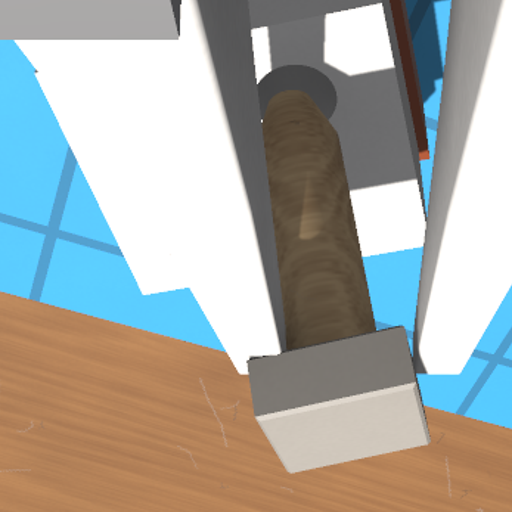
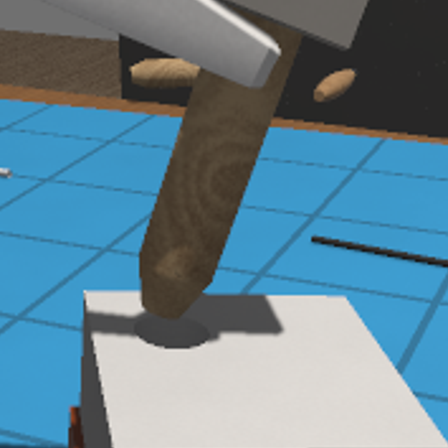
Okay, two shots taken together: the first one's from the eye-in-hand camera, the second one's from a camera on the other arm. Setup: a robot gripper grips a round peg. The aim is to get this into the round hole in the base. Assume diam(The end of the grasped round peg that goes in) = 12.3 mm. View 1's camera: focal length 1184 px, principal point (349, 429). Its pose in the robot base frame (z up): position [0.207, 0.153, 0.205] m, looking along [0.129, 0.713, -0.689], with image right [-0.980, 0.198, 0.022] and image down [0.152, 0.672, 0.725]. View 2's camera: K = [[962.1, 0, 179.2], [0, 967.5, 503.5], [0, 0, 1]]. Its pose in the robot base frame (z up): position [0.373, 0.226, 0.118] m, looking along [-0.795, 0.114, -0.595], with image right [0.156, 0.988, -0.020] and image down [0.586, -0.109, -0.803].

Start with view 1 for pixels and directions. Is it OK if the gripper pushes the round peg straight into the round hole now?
Not yet. Tilt the round peg's back end 7 degrees left and 14 degrees toward the camera, pivoting on its tip. Shift the round peg 0.8 mm right and 2.1 mm away from the camera. Then guide it straight in.

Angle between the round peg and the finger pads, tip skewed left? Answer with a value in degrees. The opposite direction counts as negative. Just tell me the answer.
9
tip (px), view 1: (289, 104)
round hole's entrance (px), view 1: (295, 100)
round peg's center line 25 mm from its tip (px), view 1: (315, 248)
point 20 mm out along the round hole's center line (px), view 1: (297, 189)
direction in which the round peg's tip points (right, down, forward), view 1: [-0.16, -0.91, 0.39]
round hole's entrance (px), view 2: (171, 331)
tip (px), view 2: (160, 310)
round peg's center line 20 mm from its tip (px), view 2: (203, 188)
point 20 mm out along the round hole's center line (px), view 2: (183, 210)
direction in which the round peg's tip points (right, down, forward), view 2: [-0.33, 0.83, 0.45]
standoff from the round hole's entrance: 3.8 mm
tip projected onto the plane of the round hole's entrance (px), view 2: (158, 332)
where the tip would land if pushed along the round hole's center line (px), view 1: (289, 88)

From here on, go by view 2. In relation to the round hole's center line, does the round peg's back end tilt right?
yes
